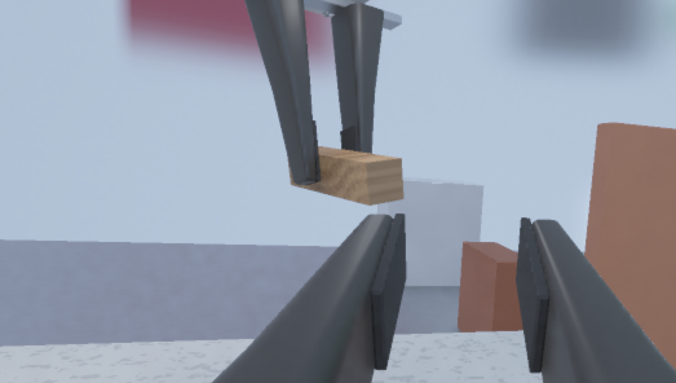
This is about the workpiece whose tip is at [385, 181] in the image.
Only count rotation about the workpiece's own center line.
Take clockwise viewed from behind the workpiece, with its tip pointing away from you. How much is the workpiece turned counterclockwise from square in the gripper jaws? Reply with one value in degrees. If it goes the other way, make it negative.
-9.2
